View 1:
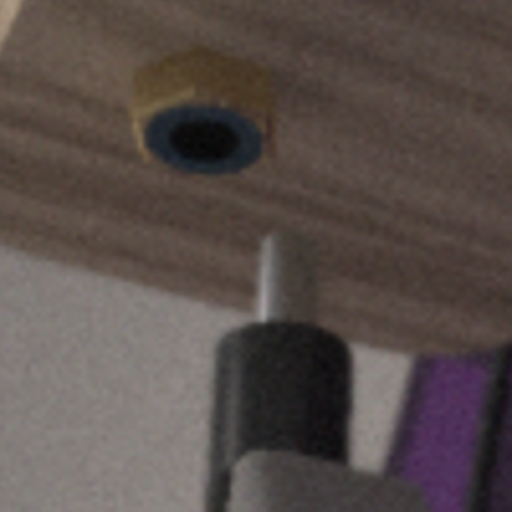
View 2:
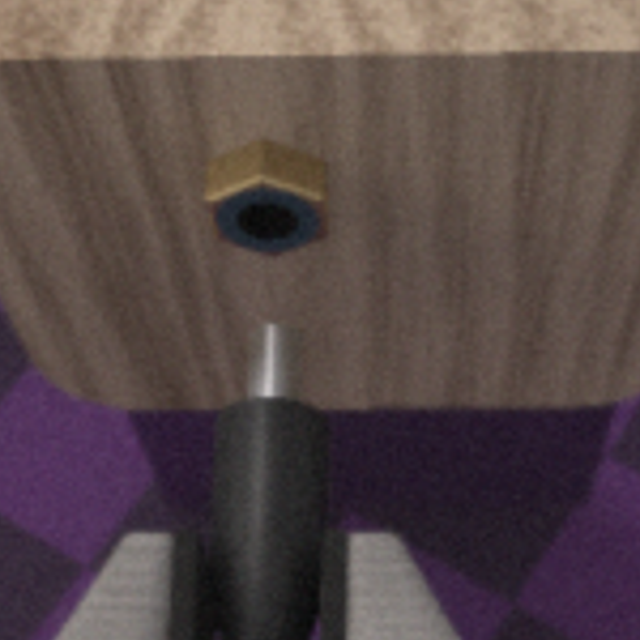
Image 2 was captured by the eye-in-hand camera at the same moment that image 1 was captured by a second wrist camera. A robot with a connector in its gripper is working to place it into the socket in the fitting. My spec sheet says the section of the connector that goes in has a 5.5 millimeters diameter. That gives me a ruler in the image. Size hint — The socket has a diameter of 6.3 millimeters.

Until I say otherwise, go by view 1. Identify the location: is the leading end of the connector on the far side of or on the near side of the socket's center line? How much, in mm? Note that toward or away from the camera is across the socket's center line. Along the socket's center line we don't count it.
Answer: far side, 2.8 mm
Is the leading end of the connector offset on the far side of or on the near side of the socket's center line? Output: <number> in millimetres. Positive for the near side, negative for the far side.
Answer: -2.8
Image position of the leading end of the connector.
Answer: [290, 242]
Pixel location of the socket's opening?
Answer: [204, 140]
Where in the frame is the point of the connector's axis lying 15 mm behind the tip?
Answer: [282, 397]
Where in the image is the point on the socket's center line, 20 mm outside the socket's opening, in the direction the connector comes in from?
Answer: [192, 347]
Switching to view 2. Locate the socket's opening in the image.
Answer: [267, 221]
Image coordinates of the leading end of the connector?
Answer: [276, 331]
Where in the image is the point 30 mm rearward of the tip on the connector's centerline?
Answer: [266, 602]
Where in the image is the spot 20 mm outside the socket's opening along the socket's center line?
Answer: [260, 397]
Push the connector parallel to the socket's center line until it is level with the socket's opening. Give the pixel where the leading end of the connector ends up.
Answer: [279, 268]
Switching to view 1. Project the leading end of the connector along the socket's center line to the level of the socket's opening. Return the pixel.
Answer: [292, 166]
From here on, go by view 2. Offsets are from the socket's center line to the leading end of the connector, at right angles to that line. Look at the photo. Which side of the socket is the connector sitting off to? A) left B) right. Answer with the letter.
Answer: B
